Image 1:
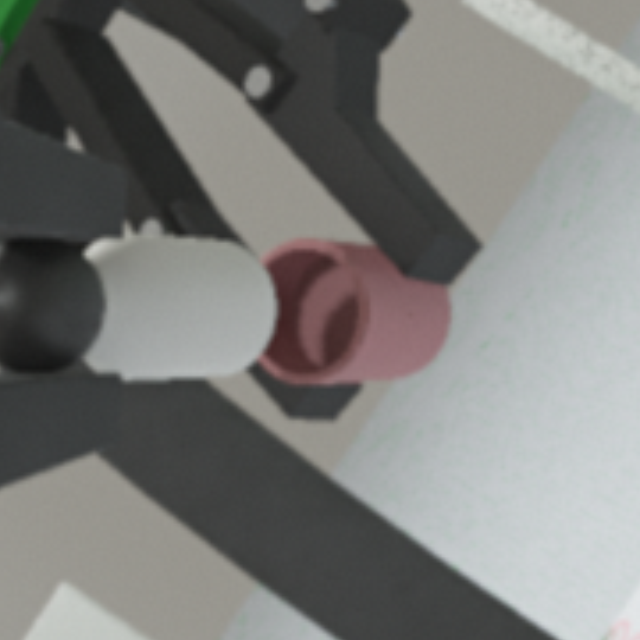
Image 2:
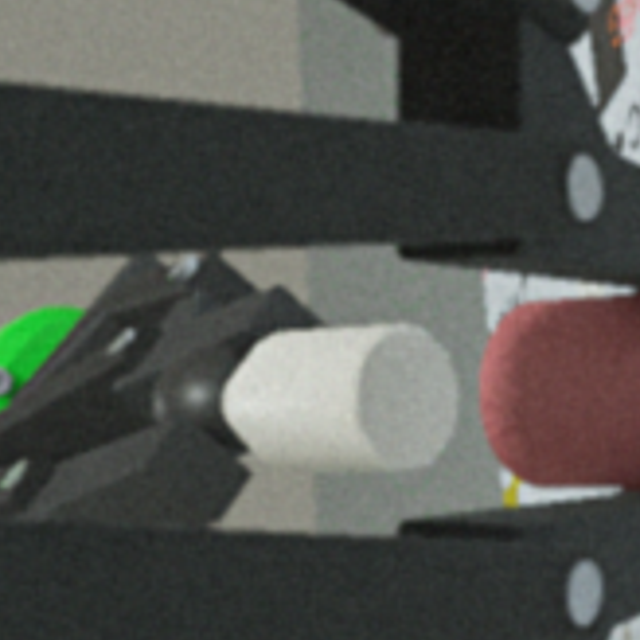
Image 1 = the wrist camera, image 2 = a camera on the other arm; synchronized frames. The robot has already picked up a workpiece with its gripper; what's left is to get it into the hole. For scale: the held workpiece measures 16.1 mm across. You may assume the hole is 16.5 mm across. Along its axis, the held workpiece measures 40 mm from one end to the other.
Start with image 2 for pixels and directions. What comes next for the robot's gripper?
It's lined up and straight, so slide it straight in.
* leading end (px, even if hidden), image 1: [219, 308]
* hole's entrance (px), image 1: [301, 311]
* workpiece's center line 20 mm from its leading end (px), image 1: [116, 306]
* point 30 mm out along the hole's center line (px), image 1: [165, 308]
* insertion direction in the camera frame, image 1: [0.67, 0.02, 0.75]
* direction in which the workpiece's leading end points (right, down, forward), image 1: [0.67, 0.02, 0.75]
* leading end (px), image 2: [408, 398]
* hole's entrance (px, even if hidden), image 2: [541, 394]
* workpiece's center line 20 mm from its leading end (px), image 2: [287, 401]
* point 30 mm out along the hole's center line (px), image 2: [340, 399]
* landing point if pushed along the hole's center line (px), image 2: [540, 394]
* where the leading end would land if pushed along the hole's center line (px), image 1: [301, 309]
